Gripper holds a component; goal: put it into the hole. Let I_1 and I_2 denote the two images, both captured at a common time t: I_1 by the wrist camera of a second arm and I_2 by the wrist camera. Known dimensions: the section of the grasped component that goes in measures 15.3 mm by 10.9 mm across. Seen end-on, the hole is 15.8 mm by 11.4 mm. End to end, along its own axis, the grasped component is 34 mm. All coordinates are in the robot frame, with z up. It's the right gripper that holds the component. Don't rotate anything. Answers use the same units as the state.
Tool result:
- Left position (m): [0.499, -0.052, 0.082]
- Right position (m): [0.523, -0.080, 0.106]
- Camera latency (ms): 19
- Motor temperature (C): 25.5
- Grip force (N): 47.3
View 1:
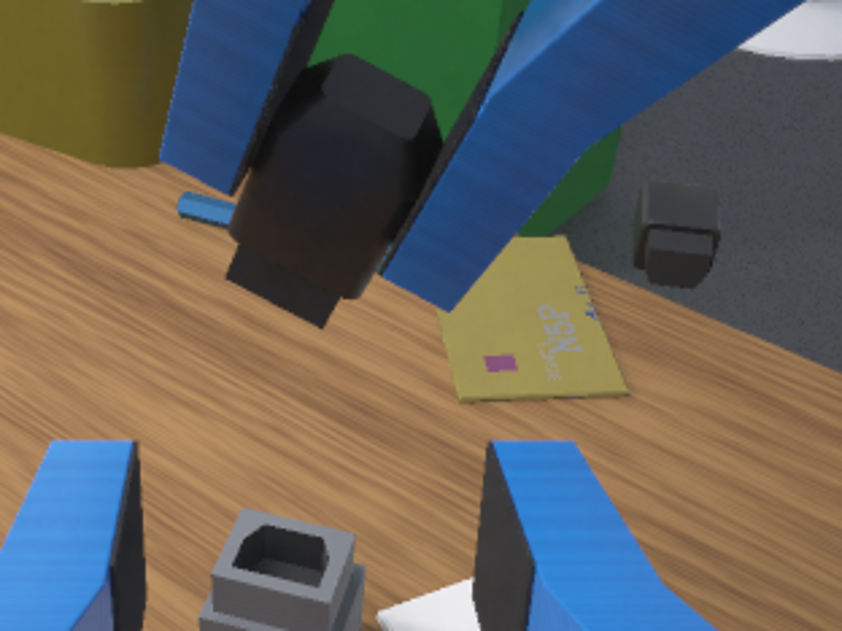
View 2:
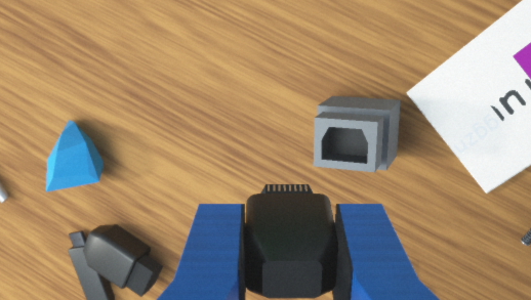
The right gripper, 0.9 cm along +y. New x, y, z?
[0.523, -0.071, 0.106]
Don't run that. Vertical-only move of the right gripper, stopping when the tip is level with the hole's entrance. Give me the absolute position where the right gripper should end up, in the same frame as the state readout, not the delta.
[0.523, -0.080, 0.048]
